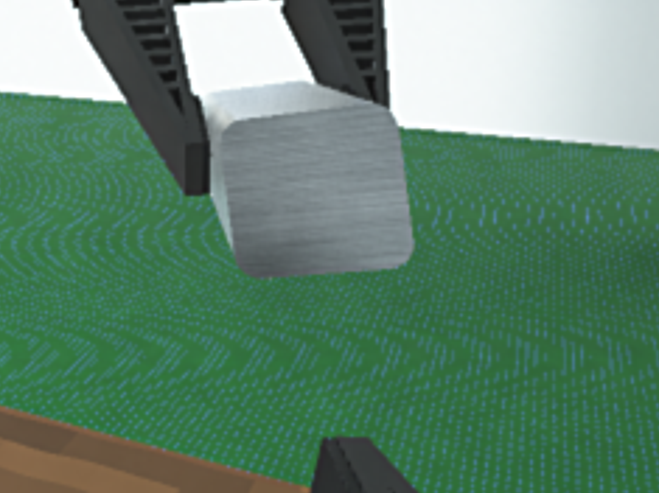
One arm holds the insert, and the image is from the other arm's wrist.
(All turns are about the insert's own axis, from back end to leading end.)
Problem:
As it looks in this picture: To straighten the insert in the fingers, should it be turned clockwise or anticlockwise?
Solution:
Clockwise

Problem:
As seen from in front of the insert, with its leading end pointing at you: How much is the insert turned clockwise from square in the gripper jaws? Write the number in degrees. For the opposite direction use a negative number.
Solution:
-4.3

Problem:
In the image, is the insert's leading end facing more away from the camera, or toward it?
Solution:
Toward

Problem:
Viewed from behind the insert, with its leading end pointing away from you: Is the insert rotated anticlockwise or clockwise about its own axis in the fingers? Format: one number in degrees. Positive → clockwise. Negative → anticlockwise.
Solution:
4.3

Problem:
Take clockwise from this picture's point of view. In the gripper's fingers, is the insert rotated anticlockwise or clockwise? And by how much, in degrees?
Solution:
Anticlockwise, 4.3 deg
